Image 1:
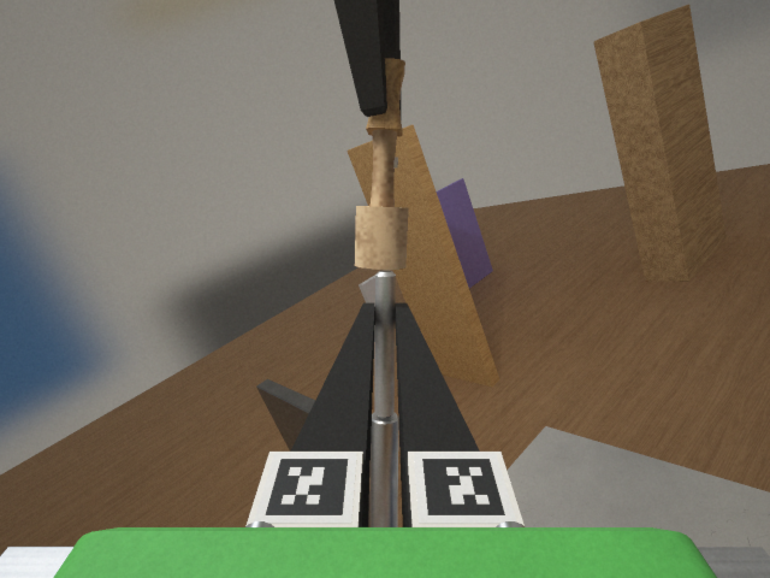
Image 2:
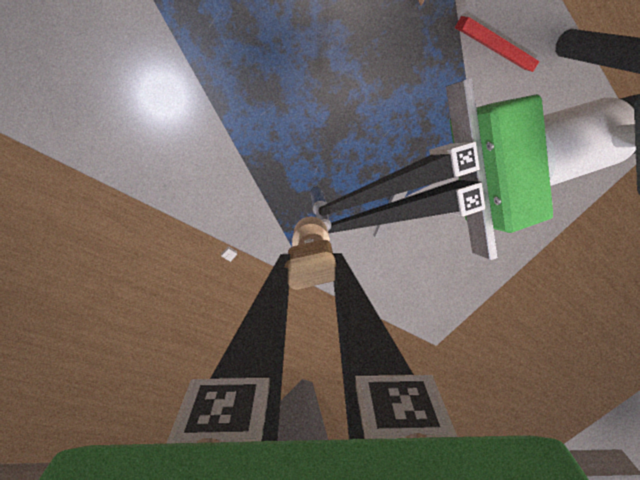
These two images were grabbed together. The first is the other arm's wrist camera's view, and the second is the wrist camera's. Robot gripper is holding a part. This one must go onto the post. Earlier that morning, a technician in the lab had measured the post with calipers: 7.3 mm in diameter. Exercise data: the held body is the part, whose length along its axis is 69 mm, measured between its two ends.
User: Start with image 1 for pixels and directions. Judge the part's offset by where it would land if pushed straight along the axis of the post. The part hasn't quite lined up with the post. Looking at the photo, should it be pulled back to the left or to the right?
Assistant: It should be pulled back to the right.
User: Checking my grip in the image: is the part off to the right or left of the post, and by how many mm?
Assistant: Left, 2 mm
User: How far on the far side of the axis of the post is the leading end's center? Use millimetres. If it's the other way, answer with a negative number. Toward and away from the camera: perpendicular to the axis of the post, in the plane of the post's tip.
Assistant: 9
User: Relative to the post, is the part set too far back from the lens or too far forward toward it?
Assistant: Too far back from the lens, 9 mm.
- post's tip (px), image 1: (385, 271)
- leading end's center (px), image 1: (380, 266)
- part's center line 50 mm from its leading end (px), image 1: (385, 125)
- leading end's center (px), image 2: (310, 233)
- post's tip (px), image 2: (324, 225)
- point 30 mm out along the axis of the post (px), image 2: (328, 239)
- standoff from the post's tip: 0 mm
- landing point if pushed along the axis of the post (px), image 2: (310, 233)
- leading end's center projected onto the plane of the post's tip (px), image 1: (380, 267)
